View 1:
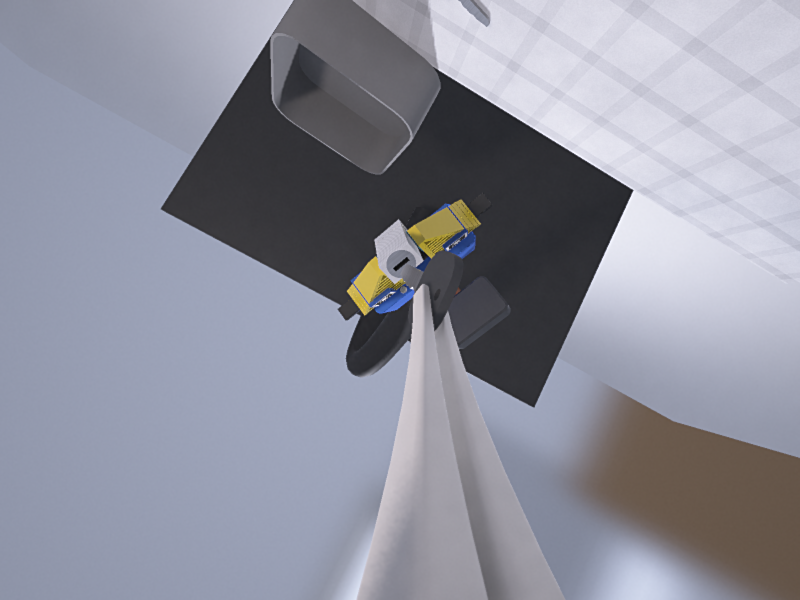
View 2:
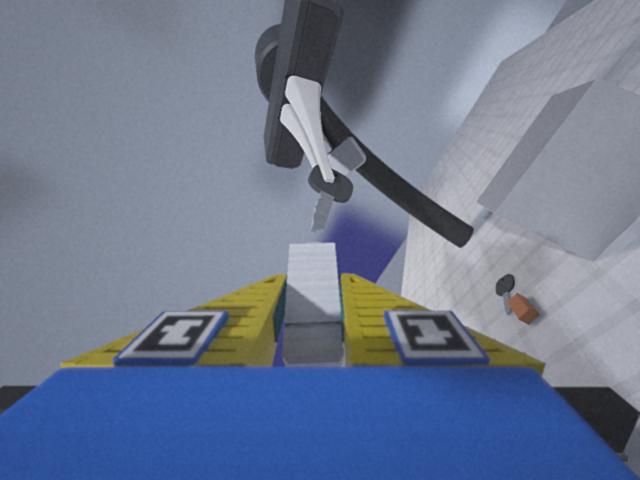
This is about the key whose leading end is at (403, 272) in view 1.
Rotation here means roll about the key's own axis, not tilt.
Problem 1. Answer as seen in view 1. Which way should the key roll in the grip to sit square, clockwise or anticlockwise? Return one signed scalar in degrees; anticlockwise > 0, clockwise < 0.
-6
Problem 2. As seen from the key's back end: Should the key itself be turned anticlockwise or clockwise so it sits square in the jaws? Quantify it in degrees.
clockwise, 6 degrees
